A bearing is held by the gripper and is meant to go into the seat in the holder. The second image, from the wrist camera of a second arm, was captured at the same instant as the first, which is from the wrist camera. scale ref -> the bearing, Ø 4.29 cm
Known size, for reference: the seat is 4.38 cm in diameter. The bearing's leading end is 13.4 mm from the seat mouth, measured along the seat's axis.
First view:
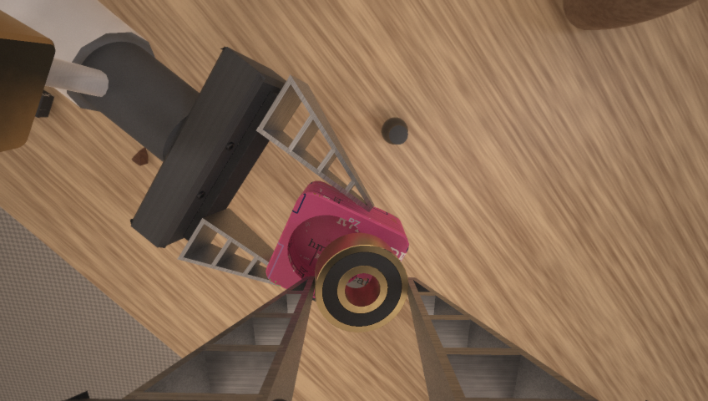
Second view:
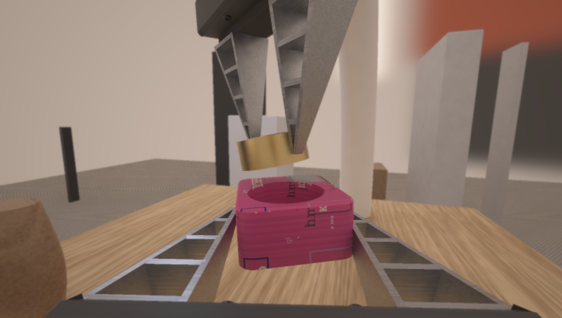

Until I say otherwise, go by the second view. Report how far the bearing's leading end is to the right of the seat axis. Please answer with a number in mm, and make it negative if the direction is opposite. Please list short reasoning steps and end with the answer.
Leading end at (275, 163), seat at (285, 190)
Gap along the axis ≈ 13.4 mm
Pushed straight in, it lands at (276, 184)
Its miss has a component of 8.8 px to the left
Scale that way ≈ 1.65 px/mm
Offset = 8.8 / 1.65 = 5.3 mm
Answer: -5.3
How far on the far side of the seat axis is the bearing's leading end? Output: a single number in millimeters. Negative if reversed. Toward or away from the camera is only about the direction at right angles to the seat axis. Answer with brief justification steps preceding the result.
The second view: leading end at (275, 163), seat at (285, 190)
The first view: leading end at (357, 273), seat at (327, 252)
Let g be the gap along the axis, d the offset away from the second view's camera, and s the offset to the right in the second view
s ≈ -5.3 mm
In the second view it looks 17.3 mm out along the axis: 0.96 g + 0.28 d + 0.01 s = 17.3
In the first view it looks 17.1 mm across the axis (right is positive): 0.94 d - 0.35 s = 17.1
Solving: g = 13.3 mm, d = 16.2 mm
Answer: 16.2
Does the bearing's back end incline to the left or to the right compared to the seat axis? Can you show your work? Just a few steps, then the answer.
Leading end at (275, 163)
10 mm back along its center line: (272, 148)
If it were straight, that would be at (275, 147)
The difference has a component of 2.4 px to the left
At about 1.59 px/mm, that's 2.4 / 1.59 = 1.5 mm
Its back end leans asin(1.5 / 10) = 9° that way, so its leading end points to the right
Answer: left
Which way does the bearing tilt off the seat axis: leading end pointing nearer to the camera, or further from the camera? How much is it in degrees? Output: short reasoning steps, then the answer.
If it were straight, the bearing would be seen about 80° from end-on
It's seen about 85° from end-on
Its back end leans 85 - 80 = 5° further from the camera, so its leading end points nearer to the camera
Answer: 5 degrees nearer
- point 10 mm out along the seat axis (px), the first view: (325, 261)
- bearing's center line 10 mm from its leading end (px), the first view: (360, 282)
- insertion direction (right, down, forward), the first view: [0.02, -0.28, 0.96]
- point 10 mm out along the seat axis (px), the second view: (285, 173)
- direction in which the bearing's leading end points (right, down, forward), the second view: [0.19, 0.98, 0.07]
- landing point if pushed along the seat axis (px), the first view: (357, 260)
